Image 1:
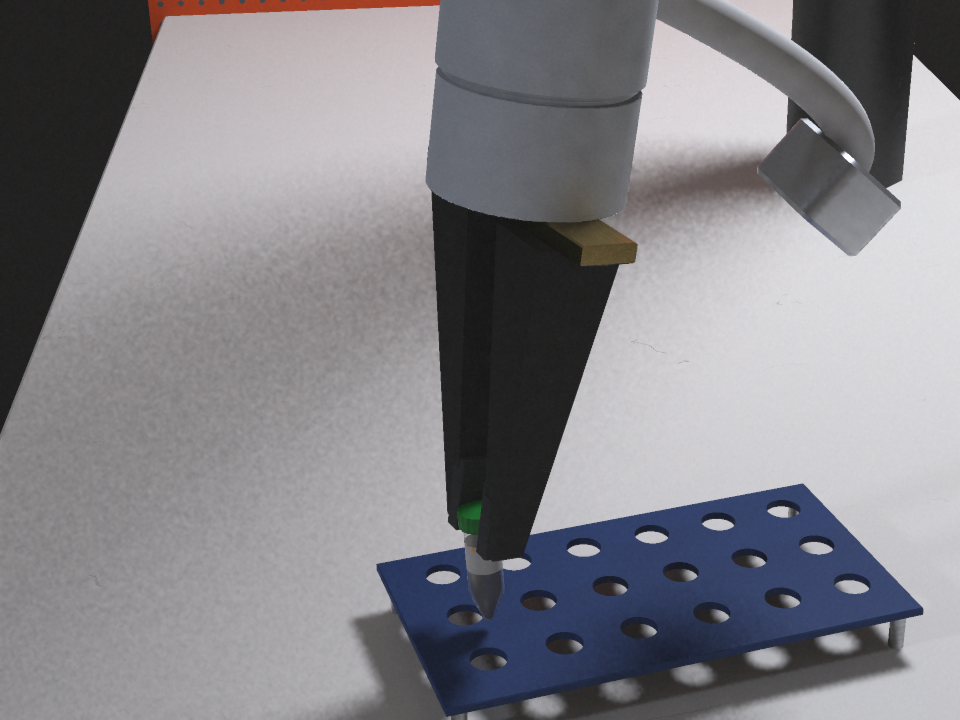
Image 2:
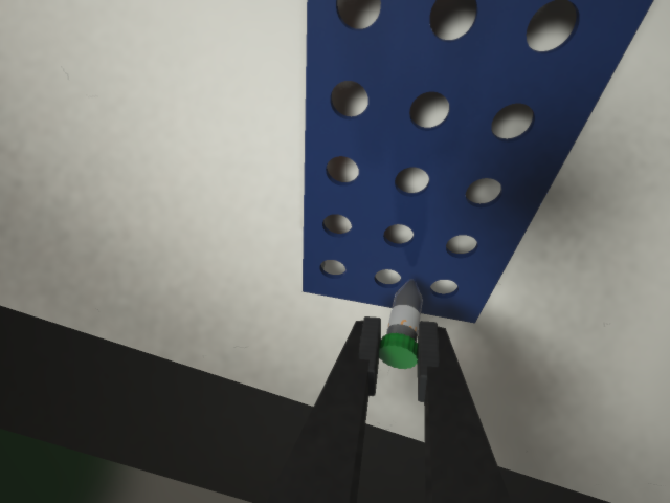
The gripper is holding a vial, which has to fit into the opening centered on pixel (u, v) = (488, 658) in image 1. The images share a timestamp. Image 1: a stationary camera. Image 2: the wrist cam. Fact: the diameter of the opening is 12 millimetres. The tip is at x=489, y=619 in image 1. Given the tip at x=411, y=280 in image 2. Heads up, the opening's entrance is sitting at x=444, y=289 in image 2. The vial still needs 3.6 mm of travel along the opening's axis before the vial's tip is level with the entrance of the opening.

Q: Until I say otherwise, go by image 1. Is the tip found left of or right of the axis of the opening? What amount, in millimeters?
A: 1 mm right
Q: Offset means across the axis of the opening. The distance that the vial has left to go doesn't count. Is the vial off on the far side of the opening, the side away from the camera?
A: Yes
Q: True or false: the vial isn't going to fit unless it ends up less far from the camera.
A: True
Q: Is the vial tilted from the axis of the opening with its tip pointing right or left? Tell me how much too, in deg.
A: 3° right
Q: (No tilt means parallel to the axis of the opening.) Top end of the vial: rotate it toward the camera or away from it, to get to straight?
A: Toward
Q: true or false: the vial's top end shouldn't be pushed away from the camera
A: true
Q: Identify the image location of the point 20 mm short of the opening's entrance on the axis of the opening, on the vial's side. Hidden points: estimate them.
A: x=487, y=604
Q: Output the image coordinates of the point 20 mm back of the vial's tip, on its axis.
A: x=484, y=562
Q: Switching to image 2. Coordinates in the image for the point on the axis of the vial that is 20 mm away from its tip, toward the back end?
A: x=405, y=317
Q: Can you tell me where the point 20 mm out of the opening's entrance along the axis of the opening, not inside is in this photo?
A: x=446, y=325
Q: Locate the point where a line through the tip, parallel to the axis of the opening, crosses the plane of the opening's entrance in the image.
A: x=412, y=275
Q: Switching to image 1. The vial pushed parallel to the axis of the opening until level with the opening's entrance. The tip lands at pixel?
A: x=489, y=628
